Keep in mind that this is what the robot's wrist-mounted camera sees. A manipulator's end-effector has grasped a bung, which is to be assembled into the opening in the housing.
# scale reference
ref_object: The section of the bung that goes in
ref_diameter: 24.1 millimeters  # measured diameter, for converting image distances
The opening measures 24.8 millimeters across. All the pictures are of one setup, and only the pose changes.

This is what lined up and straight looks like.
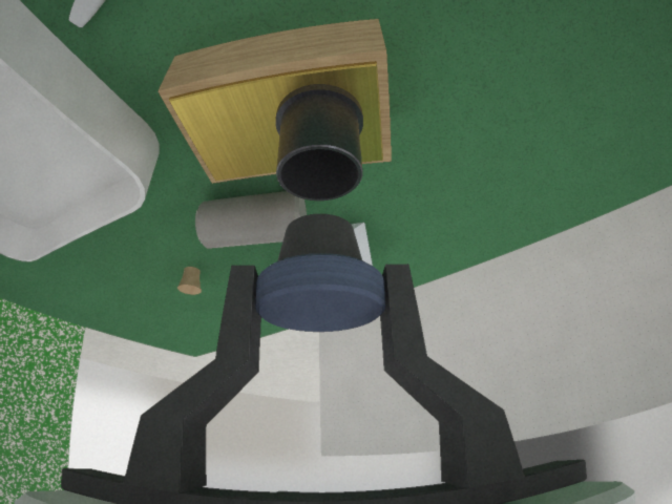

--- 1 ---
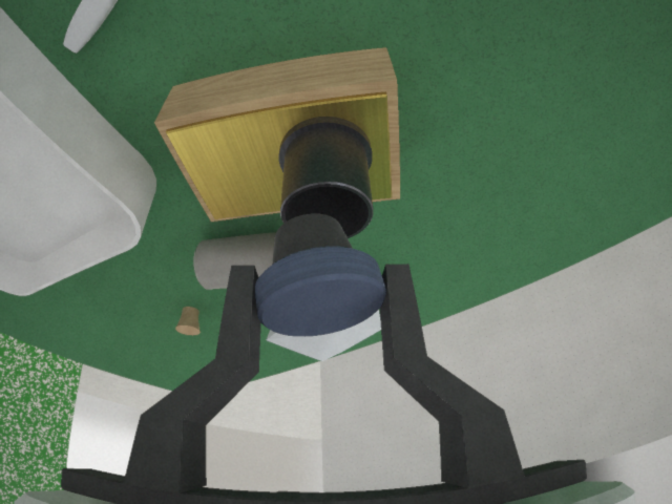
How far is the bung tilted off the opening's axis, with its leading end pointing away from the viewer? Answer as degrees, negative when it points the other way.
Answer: -0.2
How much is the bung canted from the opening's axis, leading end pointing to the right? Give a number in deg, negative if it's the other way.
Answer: -9.5
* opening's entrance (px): (326,215)

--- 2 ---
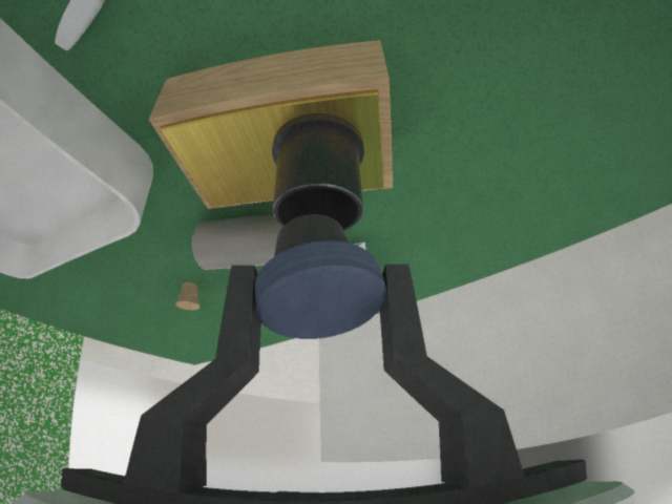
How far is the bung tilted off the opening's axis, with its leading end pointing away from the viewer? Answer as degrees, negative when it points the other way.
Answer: 11.2
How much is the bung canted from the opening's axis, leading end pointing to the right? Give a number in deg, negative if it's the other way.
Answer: -7.9
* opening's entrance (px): (318,213)

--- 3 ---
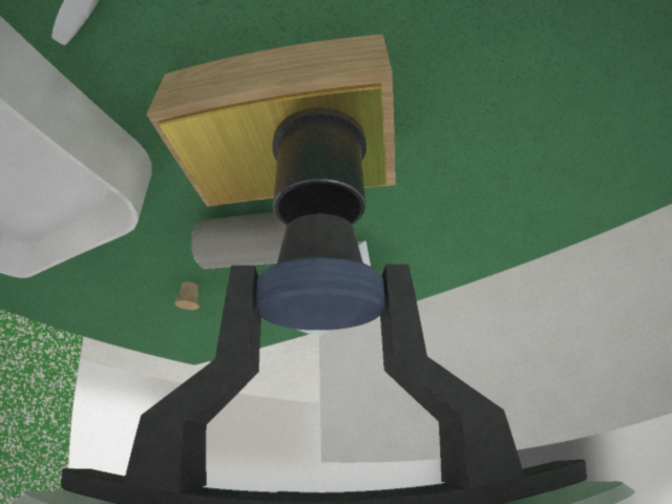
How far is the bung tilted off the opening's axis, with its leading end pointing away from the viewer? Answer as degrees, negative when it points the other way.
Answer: -2.5
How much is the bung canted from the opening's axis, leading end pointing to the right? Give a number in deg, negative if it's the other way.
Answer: -0.1
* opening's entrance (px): (319,209)

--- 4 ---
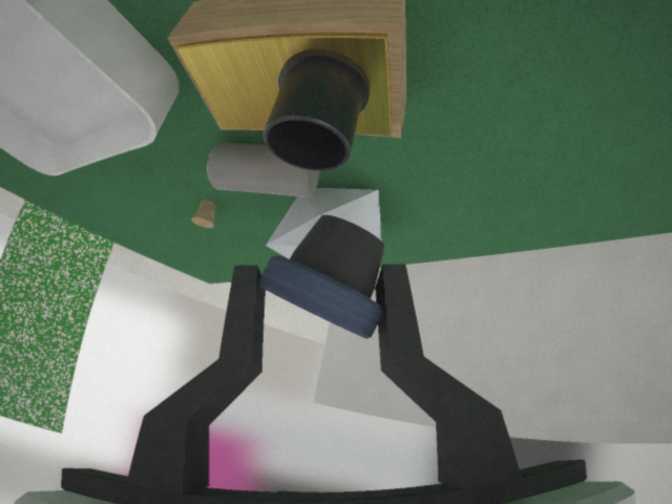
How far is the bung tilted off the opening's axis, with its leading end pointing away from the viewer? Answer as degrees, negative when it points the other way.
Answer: -11.9
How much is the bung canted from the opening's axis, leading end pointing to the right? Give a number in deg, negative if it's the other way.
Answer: 13.4
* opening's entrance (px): (306,146)

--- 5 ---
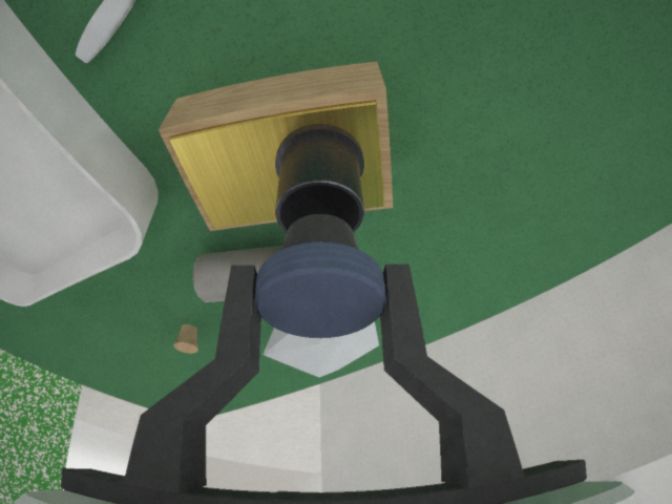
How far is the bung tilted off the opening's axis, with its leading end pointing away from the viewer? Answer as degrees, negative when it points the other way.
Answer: 0.0
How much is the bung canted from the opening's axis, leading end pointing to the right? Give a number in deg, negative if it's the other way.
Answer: 0.0
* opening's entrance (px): (319,215)
